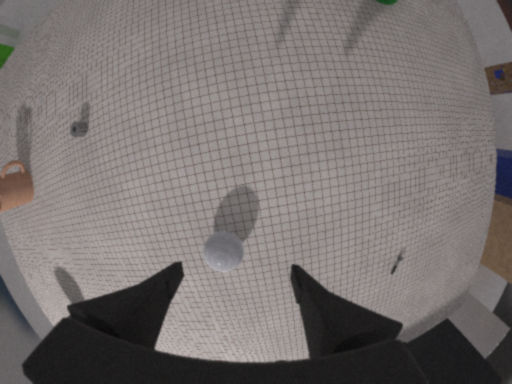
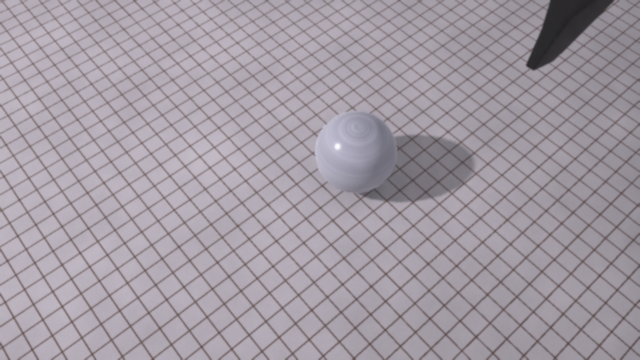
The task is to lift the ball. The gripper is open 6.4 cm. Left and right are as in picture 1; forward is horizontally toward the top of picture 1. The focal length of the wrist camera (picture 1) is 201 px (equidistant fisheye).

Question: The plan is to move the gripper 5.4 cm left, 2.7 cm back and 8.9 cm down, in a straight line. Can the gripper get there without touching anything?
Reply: No

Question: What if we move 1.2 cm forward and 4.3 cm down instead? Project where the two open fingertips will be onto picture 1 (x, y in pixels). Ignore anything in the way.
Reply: (198, 224) and (282, 225)

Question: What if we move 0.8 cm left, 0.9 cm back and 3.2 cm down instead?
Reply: (188, 255) and (271, 258)

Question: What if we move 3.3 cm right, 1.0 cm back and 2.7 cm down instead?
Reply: (240, 261) and (325, 259)

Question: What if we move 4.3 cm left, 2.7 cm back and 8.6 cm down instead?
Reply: (174, 242) and (232, 245)

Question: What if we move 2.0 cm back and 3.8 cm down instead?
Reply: (201, 263) and (280, 264)

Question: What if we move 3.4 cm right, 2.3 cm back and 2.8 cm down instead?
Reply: (242, 274) and (324, 271)

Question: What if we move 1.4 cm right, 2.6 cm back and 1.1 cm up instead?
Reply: (208, 313) and (312, 312)

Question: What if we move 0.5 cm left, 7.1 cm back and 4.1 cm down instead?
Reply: (204, 305) and (272, 307)
